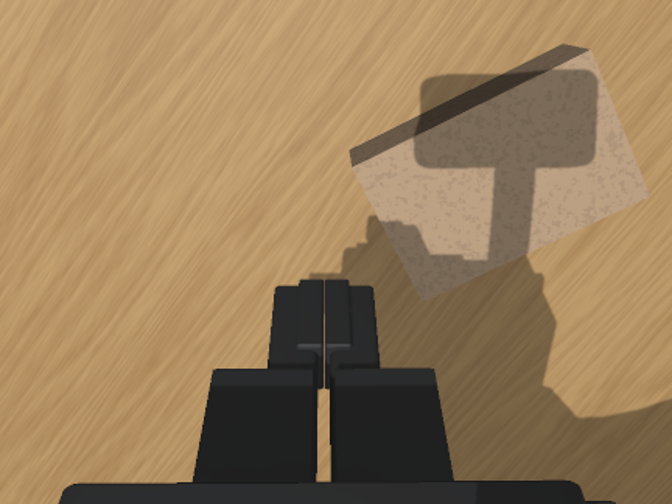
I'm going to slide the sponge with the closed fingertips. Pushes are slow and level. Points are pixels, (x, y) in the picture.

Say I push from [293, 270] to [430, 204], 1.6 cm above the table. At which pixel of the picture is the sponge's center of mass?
[493, 172]

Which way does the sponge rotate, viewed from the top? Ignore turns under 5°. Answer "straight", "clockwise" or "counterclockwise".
straight
